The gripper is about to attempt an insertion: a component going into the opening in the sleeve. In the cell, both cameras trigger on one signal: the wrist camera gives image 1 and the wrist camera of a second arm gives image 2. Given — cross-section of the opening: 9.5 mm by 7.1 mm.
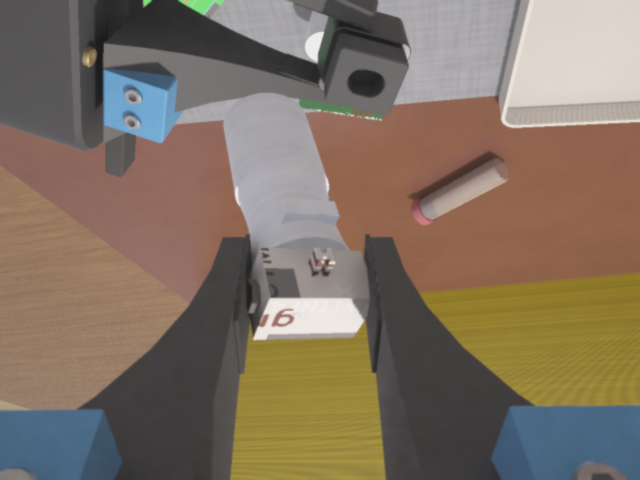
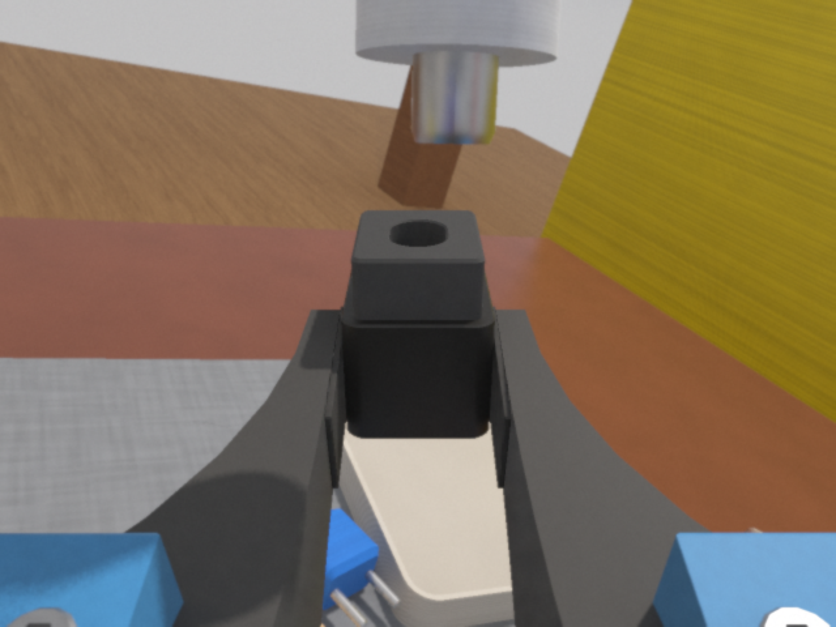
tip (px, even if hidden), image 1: (261,106)
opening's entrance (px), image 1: (366,83)
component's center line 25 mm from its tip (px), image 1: (280,182)
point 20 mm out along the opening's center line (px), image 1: (372,128)
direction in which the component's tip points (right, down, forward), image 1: [-0.22, -0.75, 0.63]
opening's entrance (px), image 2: (418,232)
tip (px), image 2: (452,143)
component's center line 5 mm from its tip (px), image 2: (454,79)
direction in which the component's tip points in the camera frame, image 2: [-0.03, 0.97, 0.25]
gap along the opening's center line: 17.0 mm
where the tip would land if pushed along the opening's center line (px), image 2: (448,326)
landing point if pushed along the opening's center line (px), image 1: (265,69)
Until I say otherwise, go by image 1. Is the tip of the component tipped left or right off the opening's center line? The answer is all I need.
left
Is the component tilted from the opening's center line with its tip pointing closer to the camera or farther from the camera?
closer
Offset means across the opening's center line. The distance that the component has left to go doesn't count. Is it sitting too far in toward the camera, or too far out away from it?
Too far in toward the camera
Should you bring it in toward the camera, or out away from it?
Out away from it
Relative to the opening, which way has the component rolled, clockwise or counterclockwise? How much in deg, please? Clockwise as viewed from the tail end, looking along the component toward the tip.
2° clockwise
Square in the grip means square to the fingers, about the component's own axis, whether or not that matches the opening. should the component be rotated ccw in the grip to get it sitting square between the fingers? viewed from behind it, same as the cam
yes
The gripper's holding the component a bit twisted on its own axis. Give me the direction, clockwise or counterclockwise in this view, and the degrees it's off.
Clockwise, 17°
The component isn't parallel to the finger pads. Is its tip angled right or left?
left
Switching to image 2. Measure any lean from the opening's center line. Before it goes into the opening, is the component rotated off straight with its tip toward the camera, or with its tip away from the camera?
It's rotated with its tip toward the camera.
